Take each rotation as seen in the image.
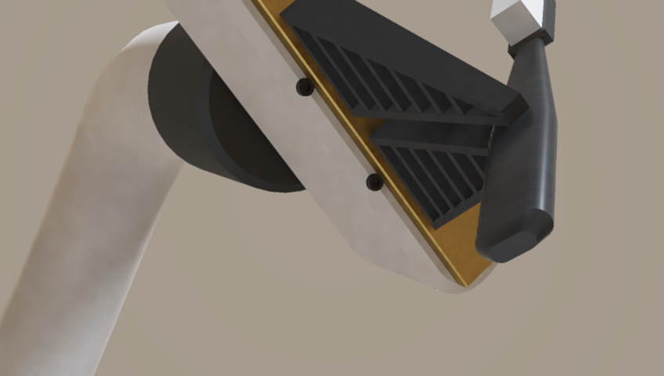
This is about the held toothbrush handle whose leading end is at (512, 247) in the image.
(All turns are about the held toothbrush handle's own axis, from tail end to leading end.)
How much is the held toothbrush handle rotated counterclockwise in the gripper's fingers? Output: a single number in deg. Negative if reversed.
+5
